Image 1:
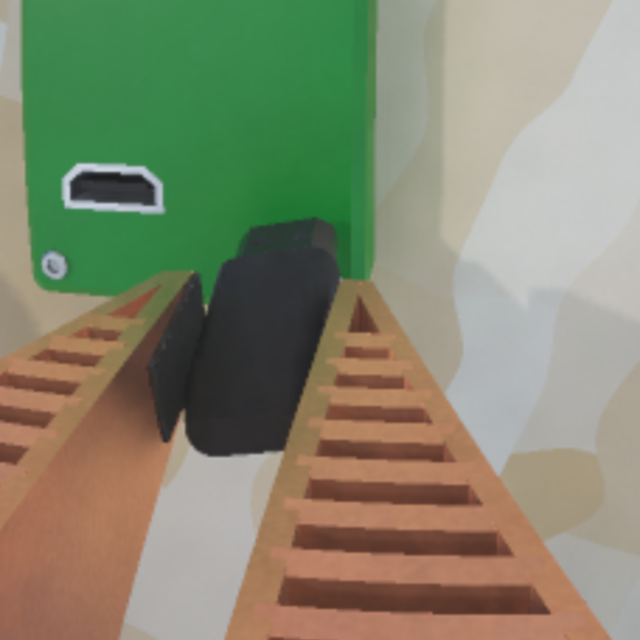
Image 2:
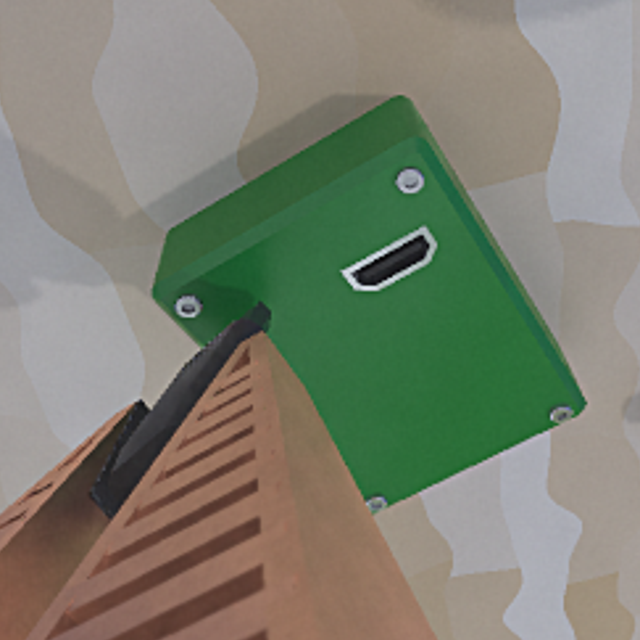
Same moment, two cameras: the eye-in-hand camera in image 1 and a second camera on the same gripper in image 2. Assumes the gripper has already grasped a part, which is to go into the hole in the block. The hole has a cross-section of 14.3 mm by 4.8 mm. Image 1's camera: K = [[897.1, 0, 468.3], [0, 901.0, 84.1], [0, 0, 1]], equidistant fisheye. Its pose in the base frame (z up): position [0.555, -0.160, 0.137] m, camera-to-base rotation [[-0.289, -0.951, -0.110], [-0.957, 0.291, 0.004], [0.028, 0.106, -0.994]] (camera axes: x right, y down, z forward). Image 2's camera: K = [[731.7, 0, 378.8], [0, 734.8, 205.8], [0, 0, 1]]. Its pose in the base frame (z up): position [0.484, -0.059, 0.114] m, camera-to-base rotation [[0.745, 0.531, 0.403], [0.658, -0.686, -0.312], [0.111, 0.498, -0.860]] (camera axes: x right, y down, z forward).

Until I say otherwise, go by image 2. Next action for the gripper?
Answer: Tilt the part's tail end 11° right and 16° to the far side, pivoting on its leading end. Twist it 12° clockwise, as seen from its tail end. Move the part 26.6 mm right and 9.8 mm to the near side. Then guide it straight in.
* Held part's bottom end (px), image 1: (287, 234)
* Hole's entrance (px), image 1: (112, 187)
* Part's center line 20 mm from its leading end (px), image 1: (268, 325)
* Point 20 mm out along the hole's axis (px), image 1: (59, 220)
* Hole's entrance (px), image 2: (392, 263)
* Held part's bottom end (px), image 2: (241, 334)
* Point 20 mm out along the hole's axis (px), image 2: (409, 339)
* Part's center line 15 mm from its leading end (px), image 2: (214, 375)
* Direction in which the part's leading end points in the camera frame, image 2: [0.08, -0.25, 0.97]
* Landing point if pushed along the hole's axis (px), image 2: (242, 320)
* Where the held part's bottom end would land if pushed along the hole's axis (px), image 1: (292, 227)
